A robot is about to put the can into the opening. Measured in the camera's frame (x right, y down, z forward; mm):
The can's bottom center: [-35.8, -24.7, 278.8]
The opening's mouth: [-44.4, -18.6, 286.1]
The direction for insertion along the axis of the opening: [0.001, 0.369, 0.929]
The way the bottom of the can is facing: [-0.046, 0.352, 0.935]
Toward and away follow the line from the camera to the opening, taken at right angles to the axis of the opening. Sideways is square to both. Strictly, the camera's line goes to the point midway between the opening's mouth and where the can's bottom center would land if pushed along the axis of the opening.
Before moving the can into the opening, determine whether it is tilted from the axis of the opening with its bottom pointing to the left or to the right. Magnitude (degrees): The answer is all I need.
left, 2 degrees
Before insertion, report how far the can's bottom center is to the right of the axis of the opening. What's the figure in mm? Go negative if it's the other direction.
+9.1
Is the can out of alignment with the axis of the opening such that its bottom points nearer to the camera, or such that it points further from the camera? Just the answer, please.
further
